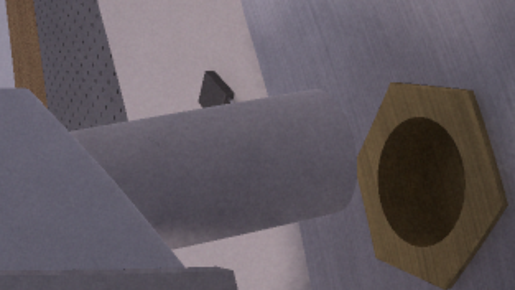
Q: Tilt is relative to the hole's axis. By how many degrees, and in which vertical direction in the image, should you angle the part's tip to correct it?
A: 7° down
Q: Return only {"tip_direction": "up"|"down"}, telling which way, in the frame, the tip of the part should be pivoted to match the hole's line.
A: {"tip_direction": "down"}
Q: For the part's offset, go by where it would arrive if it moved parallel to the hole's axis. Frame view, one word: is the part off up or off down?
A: up
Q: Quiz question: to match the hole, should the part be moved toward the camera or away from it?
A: Toward it
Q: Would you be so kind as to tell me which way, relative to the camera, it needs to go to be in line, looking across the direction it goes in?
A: Toward the camera
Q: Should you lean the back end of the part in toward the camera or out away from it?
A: toward
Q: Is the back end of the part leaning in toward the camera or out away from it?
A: away
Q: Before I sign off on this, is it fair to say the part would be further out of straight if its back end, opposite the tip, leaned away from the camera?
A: Yes
